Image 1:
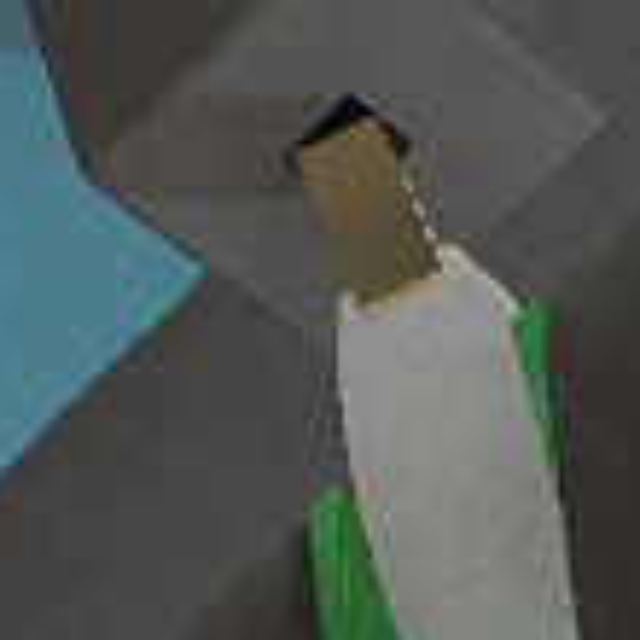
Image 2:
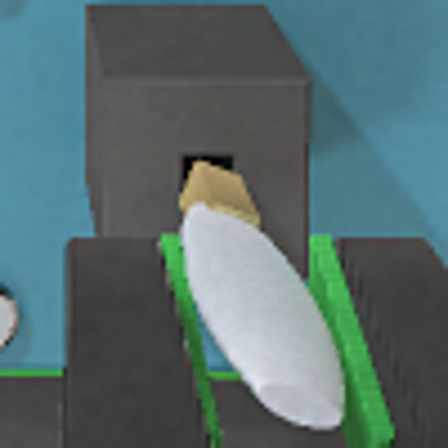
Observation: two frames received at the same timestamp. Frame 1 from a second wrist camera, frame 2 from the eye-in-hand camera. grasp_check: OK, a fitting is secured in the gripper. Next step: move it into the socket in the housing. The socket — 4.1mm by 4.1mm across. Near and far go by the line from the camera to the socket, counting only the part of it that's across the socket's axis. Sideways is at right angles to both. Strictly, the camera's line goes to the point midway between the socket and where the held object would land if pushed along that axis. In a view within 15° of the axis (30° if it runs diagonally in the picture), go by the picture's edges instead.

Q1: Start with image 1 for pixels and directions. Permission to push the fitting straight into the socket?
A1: No. Twist the fitting 21.5° counterclockwise, as seen from its tail end. Then slide it straight in.
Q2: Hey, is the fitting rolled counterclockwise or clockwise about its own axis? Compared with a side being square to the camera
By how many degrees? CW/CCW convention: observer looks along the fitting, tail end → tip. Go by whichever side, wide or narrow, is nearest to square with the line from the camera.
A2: 3.2° counterclockwise
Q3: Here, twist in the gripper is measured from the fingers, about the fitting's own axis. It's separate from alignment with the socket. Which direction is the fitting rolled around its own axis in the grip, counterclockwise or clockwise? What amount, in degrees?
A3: 21.5° clockwise
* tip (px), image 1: (351, 165)
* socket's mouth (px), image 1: (348, 152)
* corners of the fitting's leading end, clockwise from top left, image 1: (295, 151), (374, 113), (406, 178), (328, 216)
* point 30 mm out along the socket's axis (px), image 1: (550, 587)
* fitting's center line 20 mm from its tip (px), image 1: (469, 442)
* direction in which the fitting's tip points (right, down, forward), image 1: [-0.14, -0.55, 0.82]
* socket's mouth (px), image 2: (207, 180)
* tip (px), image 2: (209, 188)
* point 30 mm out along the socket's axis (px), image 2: (252, 302)
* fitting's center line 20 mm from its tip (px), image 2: (242, 268)
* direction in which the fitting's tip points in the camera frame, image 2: [0.00, -0.09, 1.00]
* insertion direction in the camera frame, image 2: [0.02, -0.09, 1.00]
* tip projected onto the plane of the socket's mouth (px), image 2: (207, 183)
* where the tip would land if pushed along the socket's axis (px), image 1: (344, 150)
